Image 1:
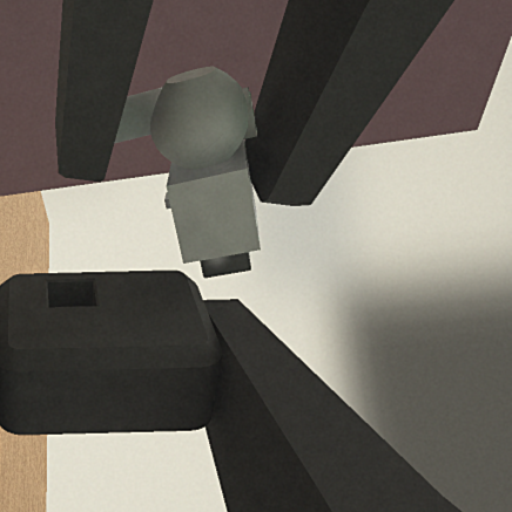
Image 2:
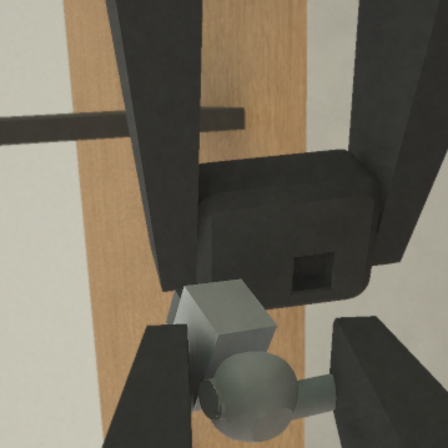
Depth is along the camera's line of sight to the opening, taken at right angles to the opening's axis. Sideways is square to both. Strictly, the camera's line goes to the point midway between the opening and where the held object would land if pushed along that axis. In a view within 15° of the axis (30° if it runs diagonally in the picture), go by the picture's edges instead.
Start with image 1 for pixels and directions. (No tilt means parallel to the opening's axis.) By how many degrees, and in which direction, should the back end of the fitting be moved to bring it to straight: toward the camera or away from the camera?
7°, toward the camera

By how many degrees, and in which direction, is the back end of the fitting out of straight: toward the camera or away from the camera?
7°, away from the camera

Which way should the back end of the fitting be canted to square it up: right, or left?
It should be canted right.

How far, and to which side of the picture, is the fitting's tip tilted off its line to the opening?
17° to the right

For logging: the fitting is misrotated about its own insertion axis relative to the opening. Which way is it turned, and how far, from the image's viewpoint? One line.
clockwise 13 degrees

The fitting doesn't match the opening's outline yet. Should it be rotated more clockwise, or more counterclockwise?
It should be rotated more counterclockwise.

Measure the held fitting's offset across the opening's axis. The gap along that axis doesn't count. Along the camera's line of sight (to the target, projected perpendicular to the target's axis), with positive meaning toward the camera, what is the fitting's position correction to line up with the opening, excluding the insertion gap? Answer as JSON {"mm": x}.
{"mm": 5}

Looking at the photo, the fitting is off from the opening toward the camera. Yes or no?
No

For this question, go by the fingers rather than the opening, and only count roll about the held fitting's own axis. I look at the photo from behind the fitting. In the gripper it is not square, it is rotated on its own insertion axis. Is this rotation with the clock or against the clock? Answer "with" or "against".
with

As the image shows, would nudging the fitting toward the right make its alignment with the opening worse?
Yes
